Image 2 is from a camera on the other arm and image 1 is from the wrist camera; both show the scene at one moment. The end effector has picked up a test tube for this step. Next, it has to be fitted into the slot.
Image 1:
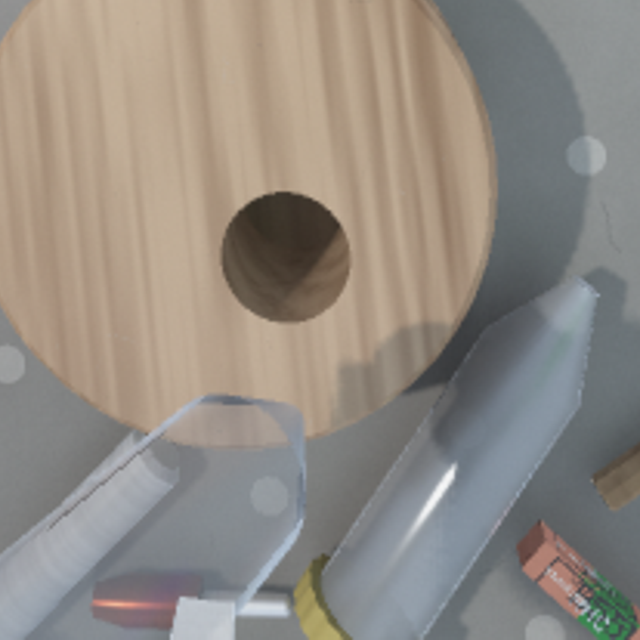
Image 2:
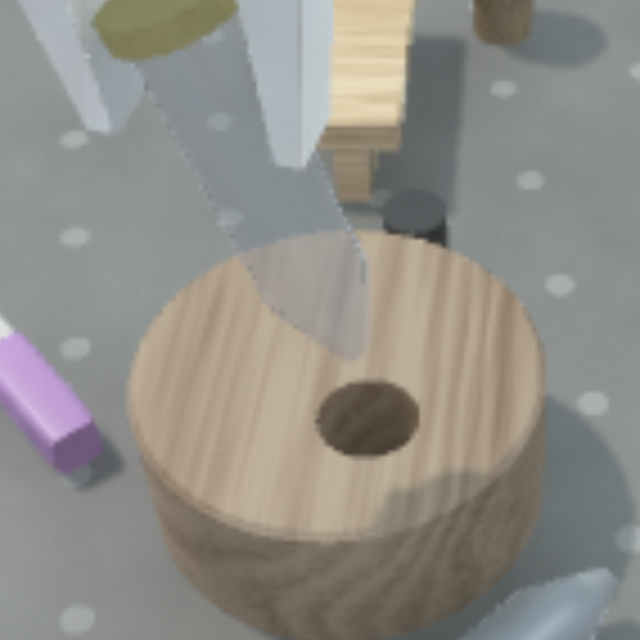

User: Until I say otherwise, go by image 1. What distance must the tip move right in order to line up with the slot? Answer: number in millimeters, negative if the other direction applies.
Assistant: -4
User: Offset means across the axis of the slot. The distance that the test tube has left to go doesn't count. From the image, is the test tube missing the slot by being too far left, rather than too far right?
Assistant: No
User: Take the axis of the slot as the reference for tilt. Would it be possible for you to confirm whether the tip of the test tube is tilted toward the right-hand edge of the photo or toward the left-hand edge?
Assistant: It is tilted toward the right-hand edge.
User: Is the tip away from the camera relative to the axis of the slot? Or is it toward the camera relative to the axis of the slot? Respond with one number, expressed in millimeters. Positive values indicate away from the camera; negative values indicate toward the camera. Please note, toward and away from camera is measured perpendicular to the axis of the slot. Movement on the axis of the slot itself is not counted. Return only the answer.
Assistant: 11
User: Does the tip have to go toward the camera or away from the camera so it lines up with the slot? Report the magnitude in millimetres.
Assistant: 11 mm toward
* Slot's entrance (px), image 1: (285, 257)
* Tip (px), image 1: (287, 421)
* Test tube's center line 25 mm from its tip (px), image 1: (207, 503)
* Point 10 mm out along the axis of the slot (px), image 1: (281, 279)
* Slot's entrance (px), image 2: (368, 418)
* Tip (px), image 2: (354, 353)
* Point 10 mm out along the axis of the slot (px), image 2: (364, 387)
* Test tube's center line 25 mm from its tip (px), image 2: (302, 254)
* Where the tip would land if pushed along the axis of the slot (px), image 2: (365, 459)
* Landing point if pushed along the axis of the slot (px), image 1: (299, 324)
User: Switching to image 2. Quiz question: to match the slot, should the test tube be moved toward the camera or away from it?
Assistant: Away from it
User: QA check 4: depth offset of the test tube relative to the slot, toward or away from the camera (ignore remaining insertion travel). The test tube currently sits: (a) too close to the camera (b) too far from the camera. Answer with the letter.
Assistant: a
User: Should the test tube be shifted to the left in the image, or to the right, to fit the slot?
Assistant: It should be shifted to the right.
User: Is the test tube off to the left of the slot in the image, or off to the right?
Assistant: It's off to the left.
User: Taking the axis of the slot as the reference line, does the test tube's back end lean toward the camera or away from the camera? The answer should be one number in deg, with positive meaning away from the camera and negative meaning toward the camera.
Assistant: 10
